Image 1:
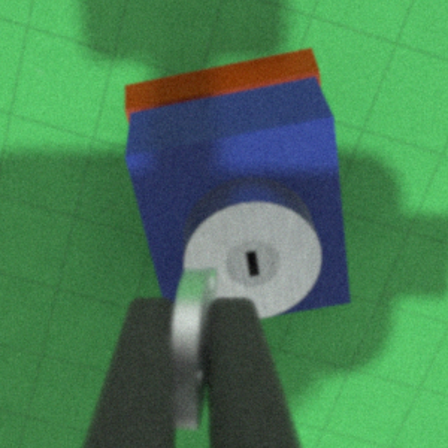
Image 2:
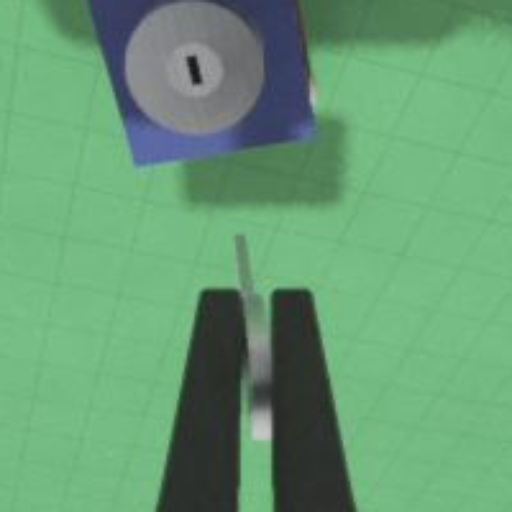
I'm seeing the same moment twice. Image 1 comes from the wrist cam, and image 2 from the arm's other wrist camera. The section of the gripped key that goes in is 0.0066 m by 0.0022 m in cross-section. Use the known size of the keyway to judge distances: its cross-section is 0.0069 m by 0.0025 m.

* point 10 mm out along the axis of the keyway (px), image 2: (189, 84)
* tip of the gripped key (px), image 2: (238, 238)
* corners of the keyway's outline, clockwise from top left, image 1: (245, 251), (255, 250), (260, 275), (249, 277)
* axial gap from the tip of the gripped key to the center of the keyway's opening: 37.5 mm
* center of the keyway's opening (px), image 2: (194, 70)
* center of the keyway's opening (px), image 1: (252, 263)

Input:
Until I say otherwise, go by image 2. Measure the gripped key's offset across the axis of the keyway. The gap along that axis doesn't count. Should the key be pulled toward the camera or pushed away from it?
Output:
pulled
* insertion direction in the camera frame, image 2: [0.02, -0.41, 0.91]
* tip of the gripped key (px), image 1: (211, 273)
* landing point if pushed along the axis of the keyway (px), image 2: (245, 157)
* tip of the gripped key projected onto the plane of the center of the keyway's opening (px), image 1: (204, 178)

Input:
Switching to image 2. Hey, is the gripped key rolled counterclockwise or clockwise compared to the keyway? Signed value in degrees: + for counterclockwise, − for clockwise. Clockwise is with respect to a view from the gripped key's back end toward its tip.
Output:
-11
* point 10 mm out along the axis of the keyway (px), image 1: (256, 287)
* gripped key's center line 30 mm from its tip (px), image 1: (192, 349)

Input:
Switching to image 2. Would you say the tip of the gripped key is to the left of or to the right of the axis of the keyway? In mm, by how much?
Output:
right, 15.1 mm

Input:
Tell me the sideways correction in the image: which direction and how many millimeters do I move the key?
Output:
Left, 15.1 mm

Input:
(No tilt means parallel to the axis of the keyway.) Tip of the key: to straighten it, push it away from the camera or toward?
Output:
Away
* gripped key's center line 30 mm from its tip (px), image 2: (255, 367)

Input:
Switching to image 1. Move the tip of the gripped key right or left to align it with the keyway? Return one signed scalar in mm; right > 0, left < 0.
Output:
8.3

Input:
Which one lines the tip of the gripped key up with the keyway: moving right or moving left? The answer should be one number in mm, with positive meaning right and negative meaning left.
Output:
8.3
